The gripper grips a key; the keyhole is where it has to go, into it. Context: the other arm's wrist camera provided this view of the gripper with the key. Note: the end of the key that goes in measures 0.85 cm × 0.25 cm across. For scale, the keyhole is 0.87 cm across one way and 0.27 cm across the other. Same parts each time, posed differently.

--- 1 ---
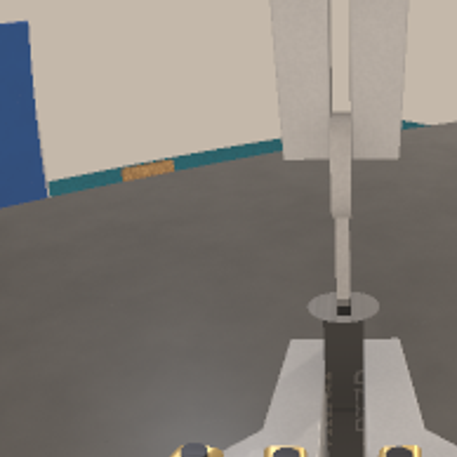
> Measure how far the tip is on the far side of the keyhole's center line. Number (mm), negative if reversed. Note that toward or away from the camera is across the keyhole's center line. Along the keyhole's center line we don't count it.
0.0

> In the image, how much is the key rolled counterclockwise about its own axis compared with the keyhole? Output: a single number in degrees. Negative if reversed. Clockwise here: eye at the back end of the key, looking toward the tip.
0

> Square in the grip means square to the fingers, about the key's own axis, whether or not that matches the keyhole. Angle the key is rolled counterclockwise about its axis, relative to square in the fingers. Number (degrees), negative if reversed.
0

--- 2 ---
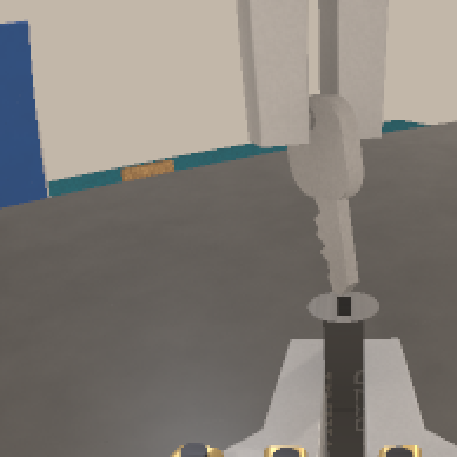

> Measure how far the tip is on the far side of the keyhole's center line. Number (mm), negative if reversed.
-2.7

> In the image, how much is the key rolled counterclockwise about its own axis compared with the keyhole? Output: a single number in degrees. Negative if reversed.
+38

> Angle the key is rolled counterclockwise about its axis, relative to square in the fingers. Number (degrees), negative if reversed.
+12

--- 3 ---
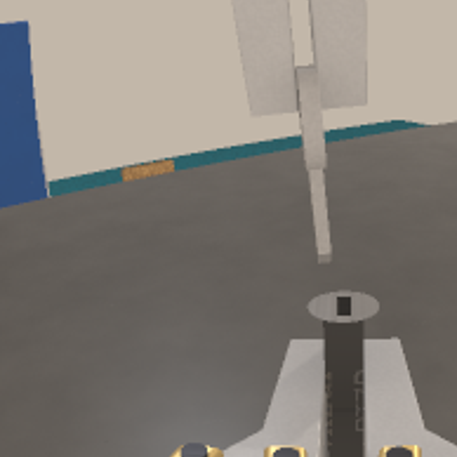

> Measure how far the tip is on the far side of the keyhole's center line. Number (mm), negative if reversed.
+1.4

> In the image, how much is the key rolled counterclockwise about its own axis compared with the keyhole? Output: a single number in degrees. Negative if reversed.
+7

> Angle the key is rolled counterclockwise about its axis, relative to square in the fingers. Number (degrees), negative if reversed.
+1

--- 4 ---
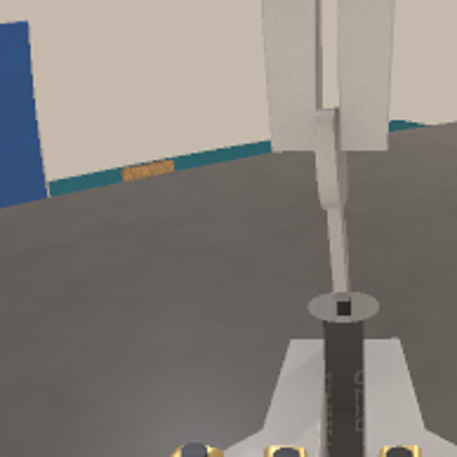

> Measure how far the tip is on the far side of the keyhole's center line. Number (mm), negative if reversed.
-0.1

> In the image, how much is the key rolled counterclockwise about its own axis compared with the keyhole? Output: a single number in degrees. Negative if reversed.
-5

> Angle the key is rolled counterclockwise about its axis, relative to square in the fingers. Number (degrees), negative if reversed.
0

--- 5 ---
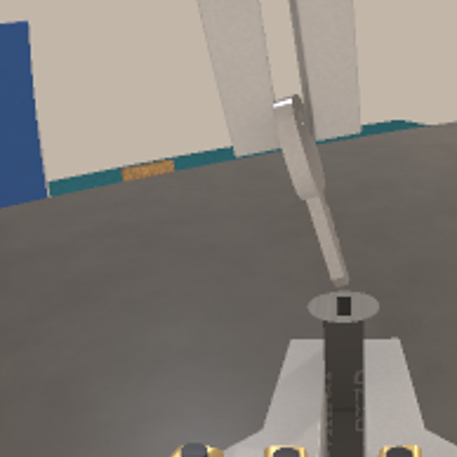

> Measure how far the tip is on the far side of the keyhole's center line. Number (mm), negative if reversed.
+0.1

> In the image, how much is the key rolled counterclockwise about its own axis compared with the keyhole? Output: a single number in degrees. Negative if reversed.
-1

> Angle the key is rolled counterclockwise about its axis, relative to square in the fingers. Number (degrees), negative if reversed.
-15

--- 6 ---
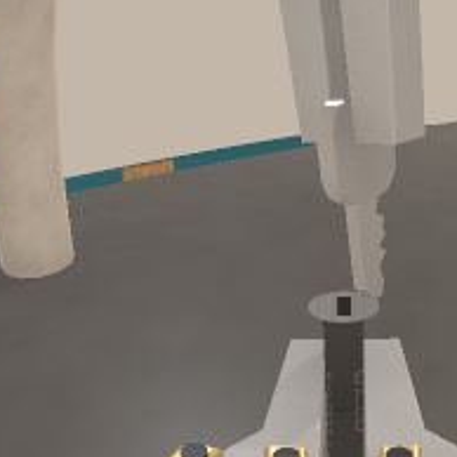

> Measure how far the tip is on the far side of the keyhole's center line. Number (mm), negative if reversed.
-4.5

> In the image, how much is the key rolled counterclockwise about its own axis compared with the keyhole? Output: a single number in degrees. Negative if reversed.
-35

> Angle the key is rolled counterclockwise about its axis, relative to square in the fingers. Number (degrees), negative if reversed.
+7

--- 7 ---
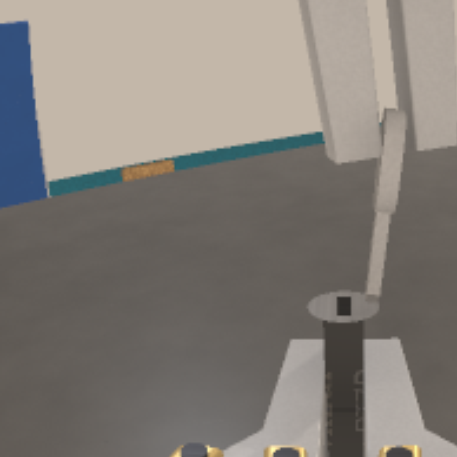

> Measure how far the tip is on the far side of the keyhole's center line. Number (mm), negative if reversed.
-0.1

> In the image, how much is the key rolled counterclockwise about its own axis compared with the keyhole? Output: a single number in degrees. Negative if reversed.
-2

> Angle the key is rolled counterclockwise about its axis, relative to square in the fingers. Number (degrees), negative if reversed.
-16
